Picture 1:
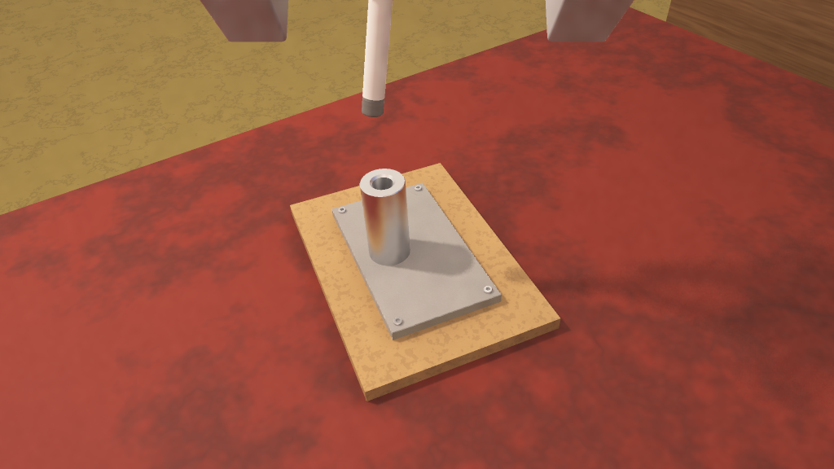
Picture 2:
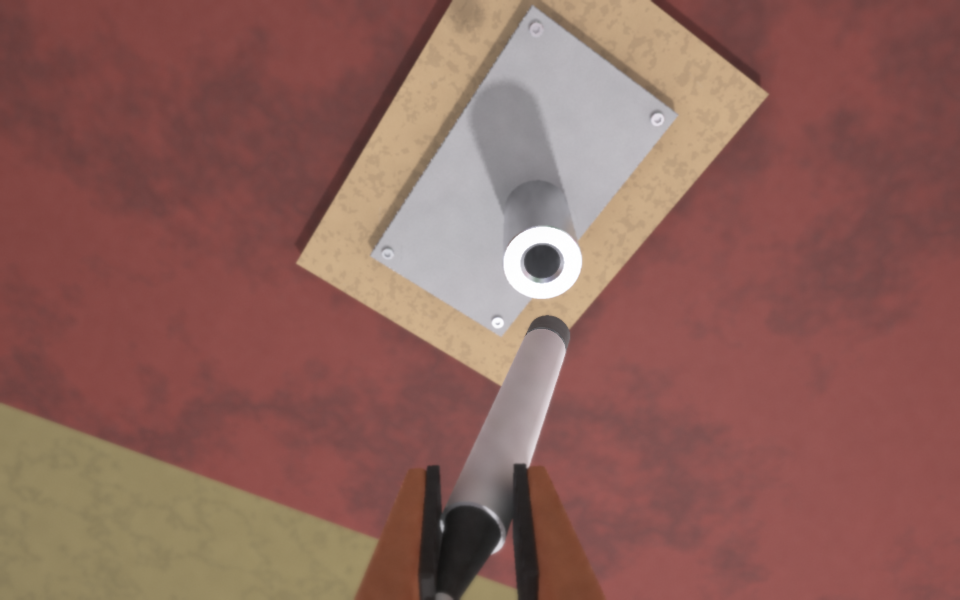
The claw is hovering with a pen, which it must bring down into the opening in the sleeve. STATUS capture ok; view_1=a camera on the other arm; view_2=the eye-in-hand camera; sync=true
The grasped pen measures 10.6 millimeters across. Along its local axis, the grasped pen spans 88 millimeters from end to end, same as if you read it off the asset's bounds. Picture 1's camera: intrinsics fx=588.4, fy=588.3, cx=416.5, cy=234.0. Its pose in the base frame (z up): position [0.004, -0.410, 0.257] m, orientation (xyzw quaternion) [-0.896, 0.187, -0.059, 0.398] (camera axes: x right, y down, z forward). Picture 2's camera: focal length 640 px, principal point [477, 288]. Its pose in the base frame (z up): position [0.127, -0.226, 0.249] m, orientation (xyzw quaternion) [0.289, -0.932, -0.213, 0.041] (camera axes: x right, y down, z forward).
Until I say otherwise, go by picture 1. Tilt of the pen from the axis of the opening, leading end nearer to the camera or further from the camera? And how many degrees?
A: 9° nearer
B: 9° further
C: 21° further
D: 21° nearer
A

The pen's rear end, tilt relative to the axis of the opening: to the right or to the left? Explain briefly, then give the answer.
Leading end at [372, 113]
50 mm back along its center line: [380, 6]
If it were straight, that would be at [361, 12]
The difference has a component of 19.4 px to the right
At about 2.3 px/mm, that's 19.4 / 2.3 = 8.4 mm
Its rear end leans asin(8.4 / 50) = 10° that way, so its leading end points to the left
So: Right

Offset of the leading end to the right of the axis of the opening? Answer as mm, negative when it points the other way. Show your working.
Leading end at [372, 113], opening at [382, 181]
Gap along the axis ≈ 41.0 mm
Pushed straight in, it lands at [379, 180]
Its miss has a component of 2.7 px to the left
Scale that way ≈ 1.87 px/mm
Offset = 2.7 / 1.87 = 1.4 mm
So: -1.4

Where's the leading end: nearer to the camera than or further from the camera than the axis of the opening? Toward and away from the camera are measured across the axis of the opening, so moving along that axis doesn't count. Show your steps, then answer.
Picture 1: leading end at [372, 113], opening at [382, 181]
Picture 2: leading end at [549, 332], opening at [542, 263]
Let g be the gap along the axis, d the offset away from picture 1's camera, and s the offset to the right in picture 1
s ≈ -1.5 mm
In picture 1 it looks 33.3 mm out along the axis: 0.8 g + 0.6 d = 33.3
In picture 2 it looks -0.1 mm across the axis (right is positive): -0.85 d - 0.52 s = -0.1
Solving: g = 40.8 mm, d = 1.0 mm
So: Further

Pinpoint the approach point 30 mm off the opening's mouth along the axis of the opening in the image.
[377, 134]

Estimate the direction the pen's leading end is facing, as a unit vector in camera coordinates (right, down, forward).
[-0.11, 0.84, 0.54]

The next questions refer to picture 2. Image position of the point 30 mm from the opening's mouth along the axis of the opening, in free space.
[547, 306]

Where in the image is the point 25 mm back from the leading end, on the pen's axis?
[529, 382]

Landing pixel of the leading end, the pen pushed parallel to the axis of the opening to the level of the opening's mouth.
[542, 268]

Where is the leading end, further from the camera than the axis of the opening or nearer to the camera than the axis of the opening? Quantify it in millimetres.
1.8 mm further
